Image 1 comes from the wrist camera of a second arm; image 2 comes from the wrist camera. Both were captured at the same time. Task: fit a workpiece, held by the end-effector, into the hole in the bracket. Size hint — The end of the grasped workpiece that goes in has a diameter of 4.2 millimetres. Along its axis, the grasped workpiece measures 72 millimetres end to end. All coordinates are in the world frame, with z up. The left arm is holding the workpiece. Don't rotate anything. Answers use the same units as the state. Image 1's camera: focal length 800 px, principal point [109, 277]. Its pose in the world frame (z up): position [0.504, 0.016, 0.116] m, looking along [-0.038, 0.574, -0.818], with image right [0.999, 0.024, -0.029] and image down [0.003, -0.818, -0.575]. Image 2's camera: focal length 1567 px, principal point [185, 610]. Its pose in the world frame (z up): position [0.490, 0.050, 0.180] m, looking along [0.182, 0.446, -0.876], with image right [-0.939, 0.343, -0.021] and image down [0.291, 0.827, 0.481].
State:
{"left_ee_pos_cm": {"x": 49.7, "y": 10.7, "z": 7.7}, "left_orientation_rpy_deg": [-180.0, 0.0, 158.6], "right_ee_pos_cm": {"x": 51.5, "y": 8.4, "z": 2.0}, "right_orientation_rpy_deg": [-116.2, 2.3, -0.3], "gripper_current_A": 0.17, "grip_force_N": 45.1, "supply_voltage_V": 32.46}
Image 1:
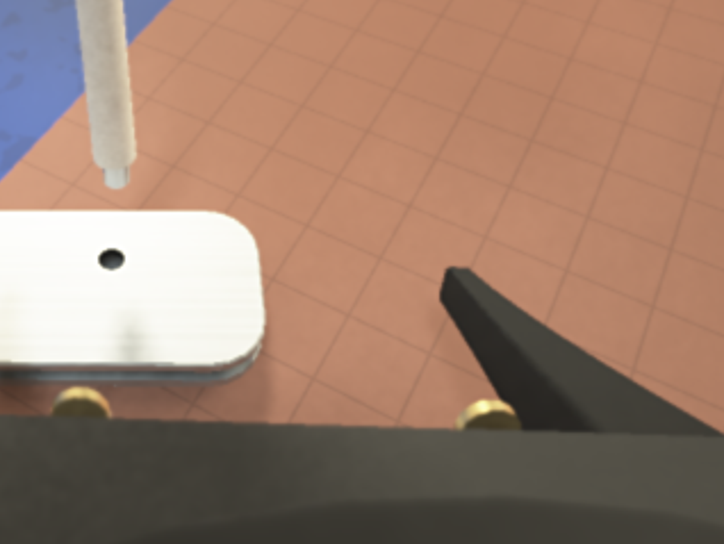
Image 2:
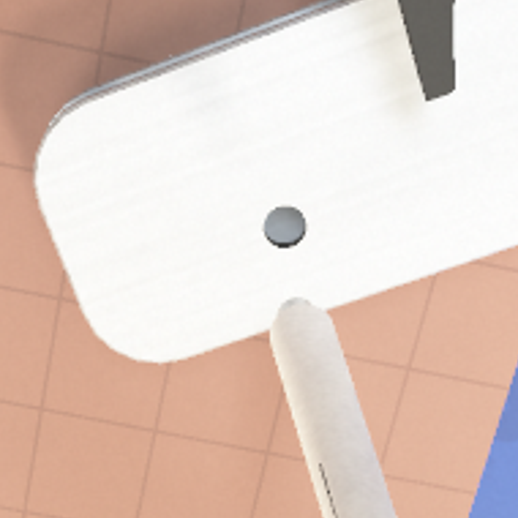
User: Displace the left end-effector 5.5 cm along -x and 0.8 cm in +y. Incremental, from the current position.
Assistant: {"x": -5.5, "y": 0.8, "z": 0.0}
